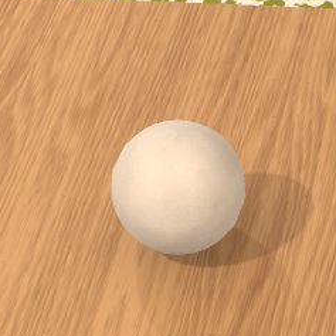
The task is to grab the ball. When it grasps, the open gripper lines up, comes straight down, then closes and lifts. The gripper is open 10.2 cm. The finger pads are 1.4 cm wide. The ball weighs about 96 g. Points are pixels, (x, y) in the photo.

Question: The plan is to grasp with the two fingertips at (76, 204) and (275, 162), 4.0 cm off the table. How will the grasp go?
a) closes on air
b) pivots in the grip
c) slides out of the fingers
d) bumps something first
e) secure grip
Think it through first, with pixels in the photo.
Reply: Way in: clear.
The fingers overlap it by 2.8 cm from their tips.
Width at the pads: 6.5 cm
Once gripped, the pads press on it about 10° from head-on.
Weight: about 96 g
Center of mass: (178, 187), 0.4 cm horizontally from the middle of where it's gripped
The pads can hold that.
Answer: e
